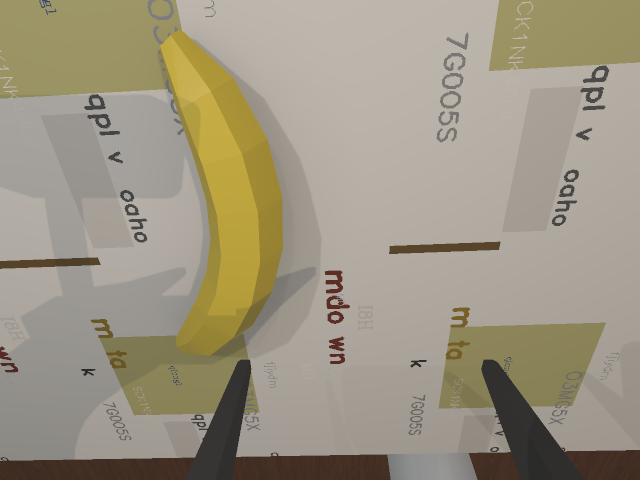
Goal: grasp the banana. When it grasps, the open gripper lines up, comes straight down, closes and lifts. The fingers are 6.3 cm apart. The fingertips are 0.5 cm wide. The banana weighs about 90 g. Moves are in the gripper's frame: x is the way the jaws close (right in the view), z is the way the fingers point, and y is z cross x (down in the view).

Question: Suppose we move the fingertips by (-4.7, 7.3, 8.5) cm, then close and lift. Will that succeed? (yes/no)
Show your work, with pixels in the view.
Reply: Open fingertips: (207, 339) and (318, 339)
Their height above the table: 0.9 cm
Way in: a finger hits the banana at (200, 352).
Answer: no

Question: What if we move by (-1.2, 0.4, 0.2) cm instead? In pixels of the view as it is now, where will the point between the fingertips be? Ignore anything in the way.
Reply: (322, 368)

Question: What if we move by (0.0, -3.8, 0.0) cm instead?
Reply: (373, 243)

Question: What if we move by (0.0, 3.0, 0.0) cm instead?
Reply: (361, 433)

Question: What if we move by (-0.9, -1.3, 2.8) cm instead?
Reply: (332, 268)
